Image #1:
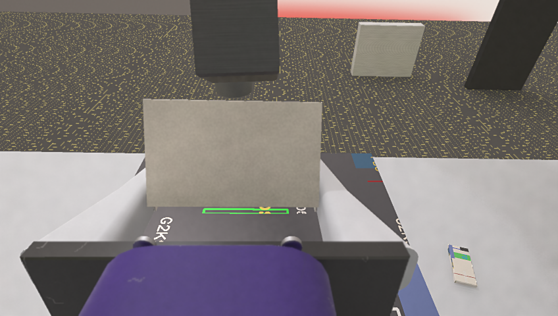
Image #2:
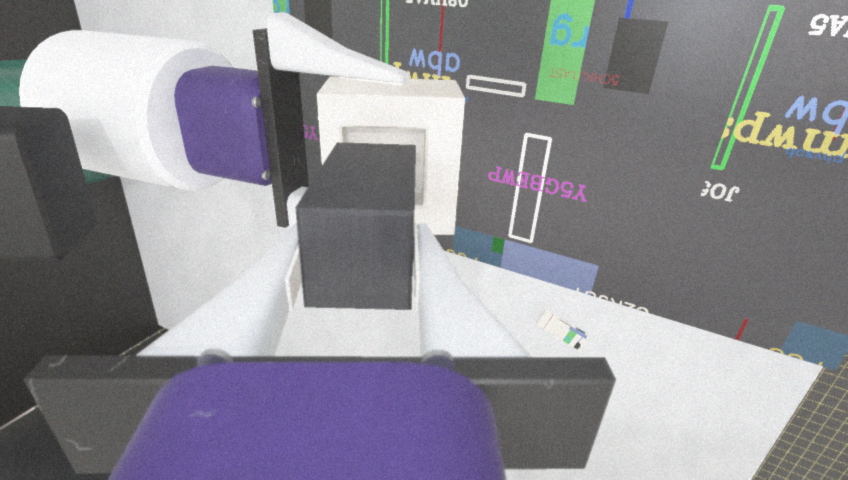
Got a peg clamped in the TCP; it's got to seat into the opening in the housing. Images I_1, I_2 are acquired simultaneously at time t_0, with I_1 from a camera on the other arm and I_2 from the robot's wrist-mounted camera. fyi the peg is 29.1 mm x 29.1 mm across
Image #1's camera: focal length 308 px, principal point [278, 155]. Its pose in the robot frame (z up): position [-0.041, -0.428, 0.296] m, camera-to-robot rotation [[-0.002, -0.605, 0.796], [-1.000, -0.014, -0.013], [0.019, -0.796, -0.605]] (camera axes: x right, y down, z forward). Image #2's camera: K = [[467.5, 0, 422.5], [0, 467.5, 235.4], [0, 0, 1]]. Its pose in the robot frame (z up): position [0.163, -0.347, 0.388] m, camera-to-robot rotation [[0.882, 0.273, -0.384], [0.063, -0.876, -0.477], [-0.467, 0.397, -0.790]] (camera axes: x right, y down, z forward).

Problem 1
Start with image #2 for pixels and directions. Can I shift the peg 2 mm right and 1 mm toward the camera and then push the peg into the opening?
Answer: No. Tilt the peg's tail end 2 degrees right and 3 degrees away from the camera, pivoting on its tip. Then make that move, and slide it straight in.
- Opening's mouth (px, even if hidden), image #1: [239, 103]
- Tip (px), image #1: [241, 79]
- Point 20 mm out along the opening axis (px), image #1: [239, 52]
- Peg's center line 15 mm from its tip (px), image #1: [239, 39]
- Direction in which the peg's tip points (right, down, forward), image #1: [0.04, 0.99, 0.16]
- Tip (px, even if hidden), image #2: [376, 180]
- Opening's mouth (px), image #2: [384, 168]
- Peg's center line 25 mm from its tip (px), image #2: [370, 204]
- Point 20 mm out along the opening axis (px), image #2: [382, 188]
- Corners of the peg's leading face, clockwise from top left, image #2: [340, 144], [413, 146], [411, 214], [342, 212]
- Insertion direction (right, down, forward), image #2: [-0.04, -0.48, 0.88]
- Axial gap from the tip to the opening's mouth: 9 mm
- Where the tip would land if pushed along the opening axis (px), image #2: [378, 171]
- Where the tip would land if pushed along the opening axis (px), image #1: [241, 103]
